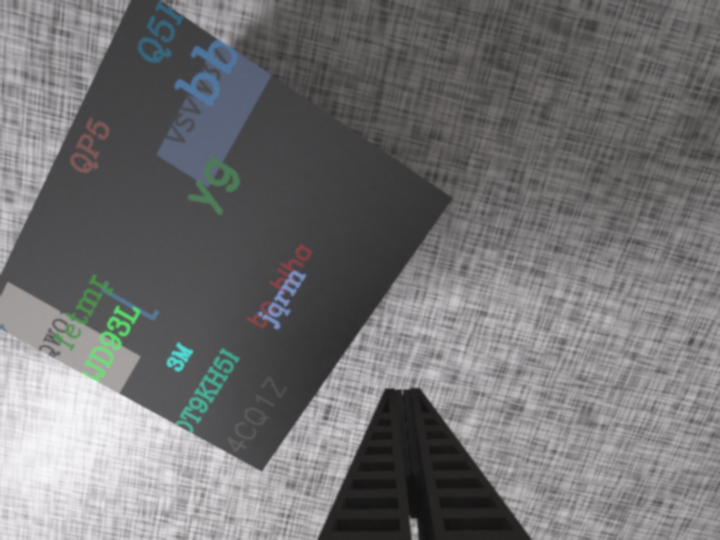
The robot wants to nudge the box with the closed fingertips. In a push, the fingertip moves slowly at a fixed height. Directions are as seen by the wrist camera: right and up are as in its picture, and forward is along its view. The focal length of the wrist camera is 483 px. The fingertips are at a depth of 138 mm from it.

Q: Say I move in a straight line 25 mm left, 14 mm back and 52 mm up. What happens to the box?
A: It slides, and turns counterclockwise by about 25° (seen from above).
